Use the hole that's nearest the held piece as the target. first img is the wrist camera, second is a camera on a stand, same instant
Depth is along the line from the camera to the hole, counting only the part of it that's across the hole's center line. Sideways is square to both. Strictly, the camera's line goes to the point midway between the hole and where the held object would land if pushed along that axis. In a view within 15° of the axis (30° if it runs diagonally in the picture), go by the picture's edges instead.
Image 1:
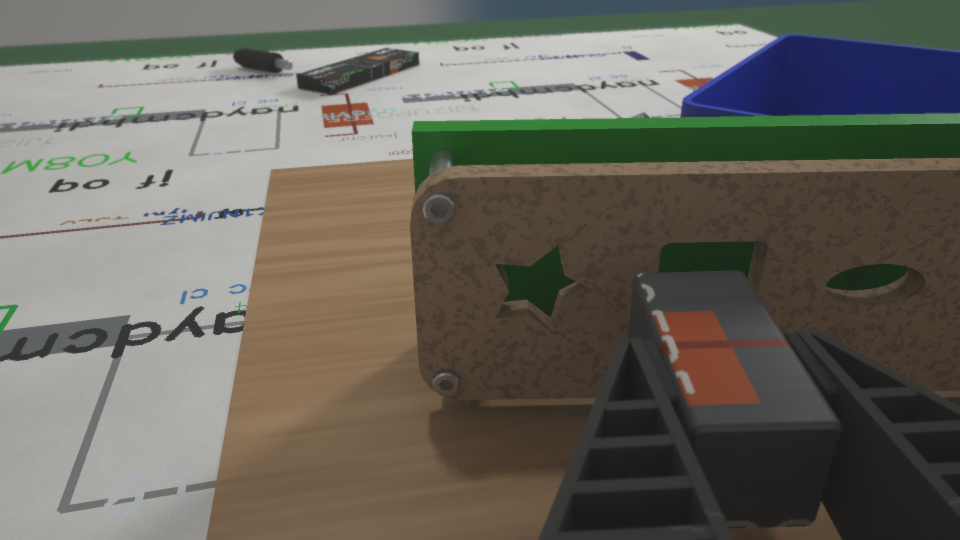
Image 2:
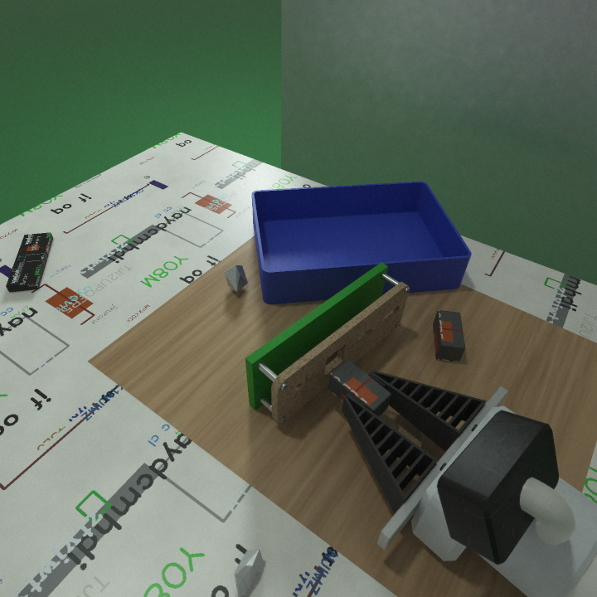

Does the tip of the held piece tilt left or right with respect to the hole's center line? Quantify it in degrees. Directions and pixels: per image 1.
right, 1 degree
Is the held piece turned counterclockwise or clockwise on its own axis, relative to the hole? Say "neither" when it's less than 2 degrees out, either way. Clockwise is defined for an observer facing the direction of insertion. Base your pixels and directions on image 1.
neither
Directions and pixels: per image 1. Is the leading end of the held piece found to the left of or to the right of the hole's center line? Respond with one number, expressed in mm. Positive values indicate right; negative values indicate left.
-6.4
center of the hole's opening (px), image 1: (707, 288)
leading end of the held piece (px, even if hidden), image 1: (682, 316)
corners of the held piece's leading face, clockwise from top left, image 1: (636, 274), (739, 271), (725, 354), (629, 357)
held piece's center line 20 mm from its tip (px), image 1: (714, 386)
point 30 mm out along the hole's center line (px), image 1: (765, 387)
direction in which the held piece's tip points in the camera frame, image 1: [0.00, -0.50, 0.87]
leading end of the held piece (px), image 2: (337, 373)
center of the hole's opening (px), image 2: (334, 360)
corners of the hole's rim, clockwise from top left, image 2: (326, 359), (345, 344), (342, 361), (324, 376)
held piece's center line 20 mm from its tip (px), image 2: (358, 391)
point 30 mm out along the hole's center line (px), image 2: (366, 385)
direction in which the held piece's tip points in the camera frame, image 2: [-0.69, -0.53, 0.50]
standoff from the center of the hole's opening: 9.4 mm
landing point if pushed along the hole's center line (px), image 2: (328, 365)
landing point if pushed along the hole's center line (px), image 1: (669, 289)
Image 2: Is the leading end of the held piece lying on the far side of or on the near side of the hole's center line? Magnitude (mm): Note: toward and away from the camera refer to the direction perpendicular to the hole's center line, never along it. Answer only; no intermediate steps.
near side, 3.8 mm
